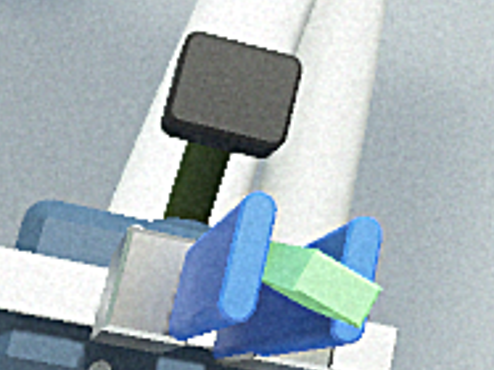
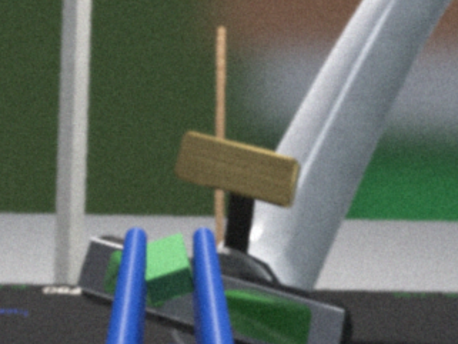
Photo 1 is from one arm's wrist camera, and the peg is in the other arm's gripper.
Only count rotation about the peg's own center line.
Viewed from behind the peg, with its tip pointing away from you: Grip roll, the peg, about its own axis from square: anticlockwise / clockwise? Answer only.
Anticlockwise

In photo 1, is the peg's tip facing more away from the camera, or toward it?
Toward
